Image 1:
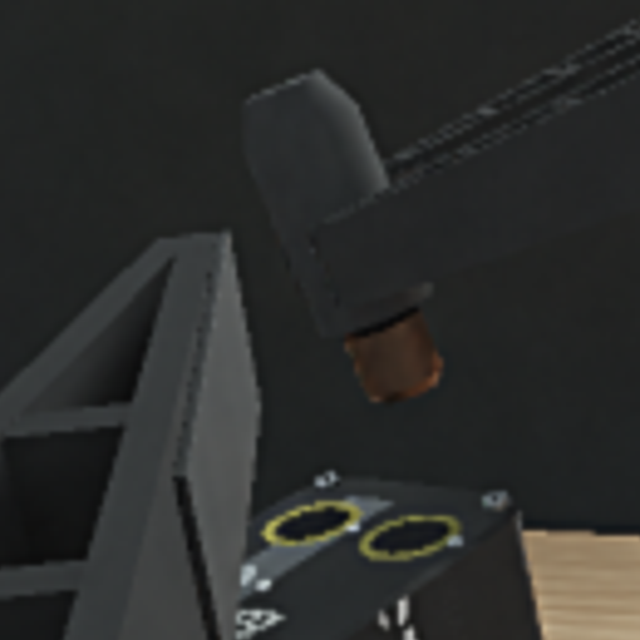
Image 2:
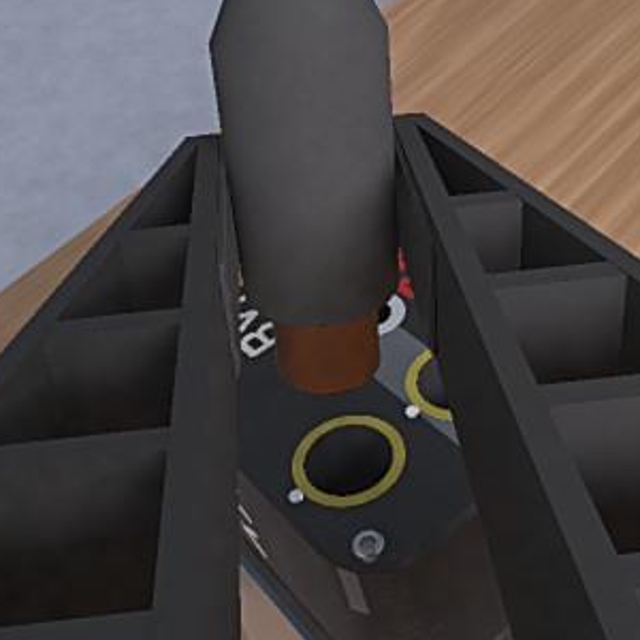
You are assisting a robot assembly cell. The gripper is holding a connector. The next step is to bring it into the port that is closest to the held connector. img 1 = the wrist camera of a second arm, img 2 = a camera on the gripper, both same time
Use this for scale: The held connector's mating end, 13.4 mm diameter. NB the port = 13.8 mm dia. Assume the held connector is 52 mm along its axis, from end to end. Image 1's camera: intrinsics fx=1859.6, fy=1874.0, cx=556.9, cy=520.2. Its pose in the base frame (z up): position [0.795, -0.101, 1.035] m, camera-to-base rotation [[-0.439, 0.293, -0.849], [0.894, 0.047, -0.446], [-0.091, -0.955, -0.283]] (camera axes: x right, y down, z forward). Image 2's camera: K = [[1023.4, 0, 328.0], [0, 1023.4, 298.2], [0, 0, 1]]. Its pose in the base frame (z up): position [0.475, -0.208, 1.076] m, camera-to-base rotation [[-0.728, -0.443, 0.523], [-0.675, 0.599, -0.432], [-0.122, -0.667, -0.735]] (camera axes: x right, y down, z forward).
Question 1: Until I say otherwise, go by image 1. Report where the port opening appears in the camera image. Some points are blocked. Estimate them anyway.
(410, 536)
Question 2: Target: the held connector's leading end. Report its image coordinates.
(409, 391)
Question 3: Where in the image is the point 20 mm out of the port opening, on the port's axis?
(385, 425)
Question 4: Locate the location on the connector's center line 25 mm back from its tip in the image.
(350, 248)
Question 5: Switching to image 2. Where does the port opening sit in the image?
(348, 459)
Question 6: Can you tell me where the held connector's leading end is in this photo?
(330, 374)
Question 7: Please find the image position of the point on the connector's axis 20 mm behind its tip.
(317, 239)
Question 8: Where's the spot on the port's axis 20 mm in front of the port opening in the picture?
(320, 366)
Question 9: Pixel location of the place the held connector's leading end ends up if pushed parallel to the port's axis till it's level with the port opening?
(363, 486)
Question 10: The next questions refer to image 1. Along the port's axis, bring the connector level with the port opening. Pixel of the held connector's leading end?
(437, 523)
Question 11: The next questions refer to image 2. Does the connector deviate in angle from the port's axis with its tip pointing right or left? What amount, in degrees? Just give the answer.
9 deg left
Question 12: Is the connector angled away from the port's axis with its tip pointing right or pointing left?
left
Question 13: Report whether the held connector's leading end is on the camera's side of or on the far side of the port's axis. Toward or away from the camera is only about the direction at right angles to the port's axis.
camera's side
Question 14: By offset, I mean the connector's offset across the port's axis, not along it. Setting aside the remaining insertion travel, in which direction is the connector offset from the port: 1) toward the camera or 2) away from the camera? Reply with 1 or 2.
1
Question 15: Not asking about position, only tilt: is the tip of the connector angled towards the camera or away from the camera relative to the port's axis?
towards
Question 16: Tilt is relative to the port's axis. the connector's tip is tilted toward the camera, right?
yes
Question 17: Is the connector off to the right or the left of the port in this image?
The right
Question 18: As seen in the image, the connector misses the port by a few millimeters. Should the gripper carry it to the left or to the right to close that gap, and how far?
To the left, 1.0 mm
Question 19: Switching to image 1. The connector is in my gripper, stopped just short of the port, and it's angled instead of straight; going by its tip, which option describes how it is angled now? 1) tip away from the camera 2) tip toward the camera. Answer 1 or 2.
2
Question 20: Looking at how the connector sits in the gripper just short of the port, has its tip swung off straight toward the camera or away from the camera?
Its tip has swung 6° toward the camera.
